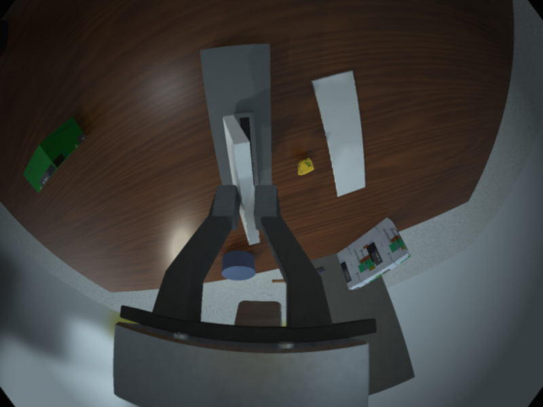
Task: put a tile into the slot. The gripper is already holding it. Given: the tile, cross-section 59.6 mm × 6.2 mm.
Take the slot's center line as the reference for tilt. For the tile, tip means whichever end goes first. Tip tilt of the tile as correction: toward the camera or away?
As correction, the tip should be tilted 6.9° toward the camera.

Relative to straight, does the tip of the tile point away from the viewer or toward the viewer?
away

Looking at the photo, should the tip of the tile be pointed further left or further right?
It should be pointed further right.

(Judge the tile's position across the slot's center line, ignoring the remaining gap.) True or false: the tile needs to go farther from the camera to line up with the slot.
True

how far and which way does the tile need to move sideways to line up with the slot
10 mm right

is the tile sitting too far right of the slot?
no
